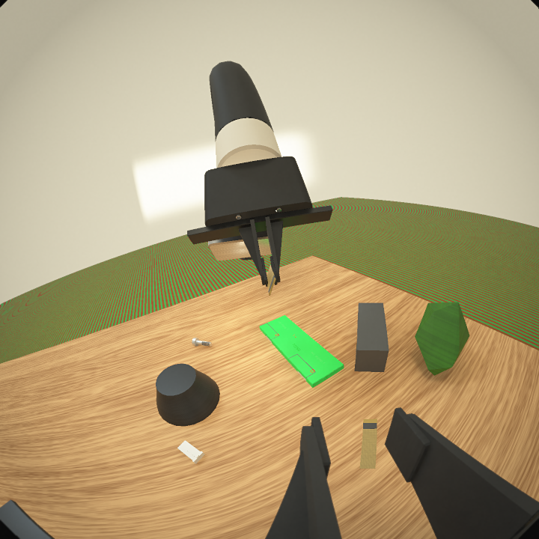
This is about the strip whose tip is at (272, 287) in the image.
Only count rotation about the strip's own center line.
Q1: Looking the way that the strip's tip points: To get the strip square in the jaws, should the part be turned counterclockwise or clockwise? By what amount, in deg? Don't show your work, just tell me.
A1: 28° clockwise

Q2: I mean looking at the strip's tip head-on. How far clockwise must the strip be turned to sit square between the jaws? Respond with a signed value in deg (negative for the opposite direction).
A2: -28

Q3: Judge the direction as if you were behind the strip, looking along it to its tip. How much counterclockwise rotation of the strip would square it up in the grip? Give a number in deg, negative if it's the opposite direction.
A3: -28

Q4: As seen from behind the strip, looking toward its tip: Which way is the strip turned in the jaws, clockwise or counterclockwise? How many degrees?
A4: 28° counterclockwise
